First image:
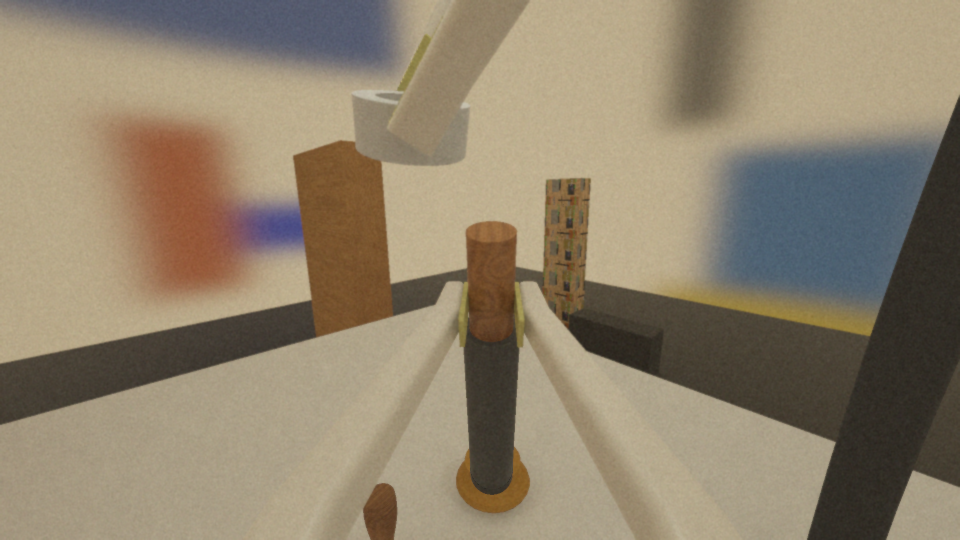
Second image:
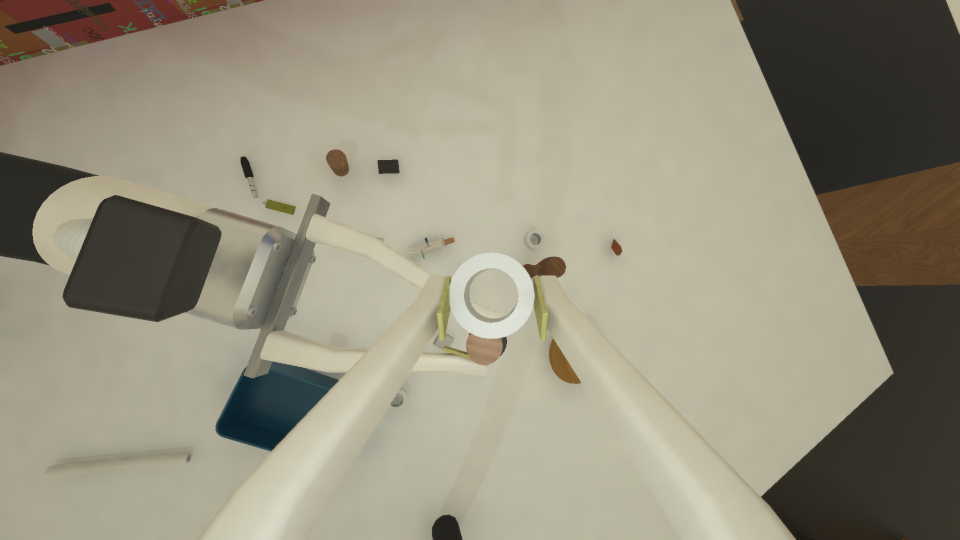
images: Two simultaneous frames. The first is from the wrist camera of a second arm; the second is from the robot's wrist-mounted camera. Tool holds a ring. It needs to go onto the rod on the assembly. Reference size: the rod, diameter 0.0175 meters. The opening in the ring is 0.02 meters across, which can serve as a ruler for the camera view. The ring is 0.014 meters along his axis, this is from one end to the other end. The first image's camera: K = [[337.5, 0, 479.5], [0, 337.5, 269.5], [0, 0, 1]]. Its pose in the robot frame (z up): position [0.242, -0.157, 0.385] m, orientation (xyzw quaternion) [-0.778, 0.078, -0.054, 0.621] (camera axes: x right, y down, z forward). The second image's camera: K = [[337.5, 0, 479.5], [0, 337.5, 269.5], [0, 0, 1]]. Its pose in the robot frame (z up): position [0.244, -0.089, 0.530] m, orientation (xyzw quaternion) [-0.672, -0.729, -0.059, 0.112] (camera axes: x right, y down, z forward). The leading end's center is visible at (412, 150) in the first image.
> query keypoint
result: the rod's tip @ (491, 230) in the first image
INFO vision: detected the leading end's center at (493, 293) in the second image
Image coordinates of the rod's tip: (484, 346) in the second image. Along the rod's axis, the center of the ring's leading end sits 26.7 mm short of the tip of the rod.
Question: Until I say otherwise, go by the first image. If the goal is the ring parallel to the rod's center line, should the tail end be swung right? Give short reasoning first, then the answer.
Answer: Leading end at (412, 150)
10 mm back along its center line: (412, 114)
If it were straight, that would be at (408, 113)
The difference has a component of 4.7 px right
At about 3.6 px/mm, that's 4.7 / 3.6 = 1.3 mm
Its tail end leans asin(1.3 / 10) = 7° that way, so its leading end points left
=> no

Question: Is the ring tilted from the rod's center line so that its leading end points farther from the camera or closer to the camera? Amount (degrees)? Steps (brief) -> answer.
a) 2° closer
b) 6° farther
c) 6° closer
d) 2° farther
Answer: Leading end at (412, 150)
10 mm back along its center line: (412, 114)
If it were straight, that would be at (408, 113)
The difference has a component of 0.2 px closer to the camera
At about 0.52 px/mm, that's 0.2 / 0.52 = 0.4 mm
Its tail end leans asin(0.4 / 10) = 2° that way, so its leading end points farther from the camera
=> d
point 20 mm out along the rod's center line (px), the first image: (491, 171)
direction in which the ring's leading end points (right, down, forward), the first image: [-0.11, 0.84, 0.53]
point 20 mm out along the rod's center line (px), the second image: (482, 349)
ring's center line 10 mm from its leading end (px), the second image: (491, 295)
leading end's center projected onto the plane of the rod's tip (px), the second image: (494, 298)
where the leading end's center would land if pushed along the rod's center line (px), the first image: (422, 233)
